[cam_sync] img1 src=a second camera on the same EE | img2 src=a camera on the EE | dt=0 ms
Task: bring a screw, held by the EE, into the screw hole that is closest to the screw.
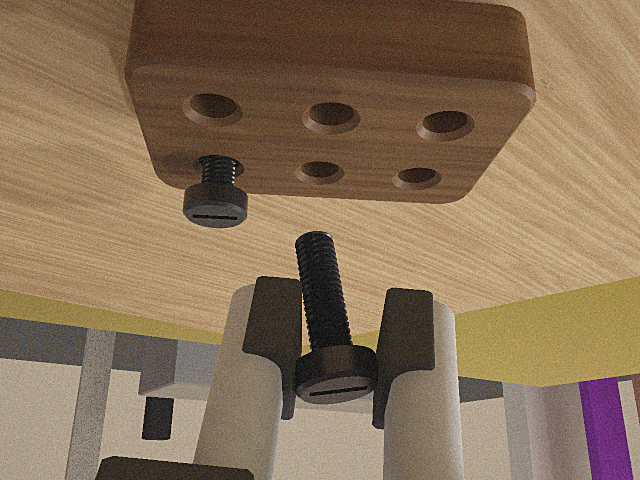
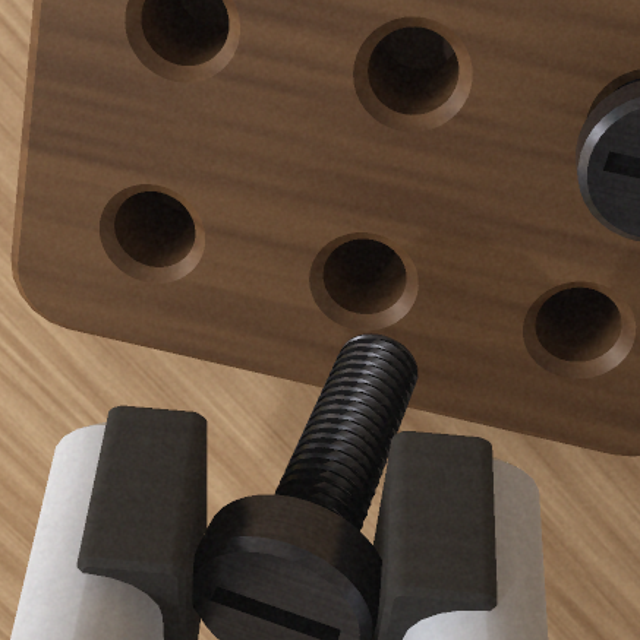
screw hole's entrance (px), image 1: (331,119)
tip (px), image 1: (313,240)
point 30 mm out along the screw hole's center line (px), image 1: (330,252)
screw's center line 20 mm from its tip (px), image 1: (328,331)
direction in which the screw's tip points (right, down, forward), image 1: [-0.15, -0.84, 0.53]
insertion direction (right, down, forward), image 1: [0.01, -0.93, 0.37]
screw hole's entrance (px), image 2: (363,282)
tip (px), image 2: (378,364)
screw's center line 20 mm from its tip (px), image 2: (317,511)
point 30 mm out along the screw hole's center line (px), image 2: (334,421)
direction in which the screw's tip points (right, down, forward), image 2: [0.32, -0.59, 0.74]
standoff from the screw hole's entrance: 26 mm
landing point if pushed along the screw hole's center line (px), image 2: (397,251)
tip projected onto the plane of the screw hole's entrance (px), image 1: (315,130)
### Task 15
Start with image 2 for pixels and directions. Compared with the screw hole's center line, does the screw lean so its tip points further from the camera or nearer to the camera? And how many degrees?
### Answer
11° nearer
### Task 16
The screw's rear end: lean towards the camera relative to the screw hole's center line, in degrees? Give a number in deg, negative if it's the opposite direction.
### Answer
-11
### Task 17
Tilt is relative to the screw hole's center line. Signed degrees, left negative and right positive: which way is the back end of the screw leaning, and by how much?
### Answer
-9°
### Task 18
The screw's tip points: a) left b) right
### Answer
b
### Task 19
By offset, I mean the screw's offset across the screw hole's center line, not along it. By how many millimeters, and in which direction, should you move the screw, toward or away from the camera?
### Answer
5 mm away from the camera
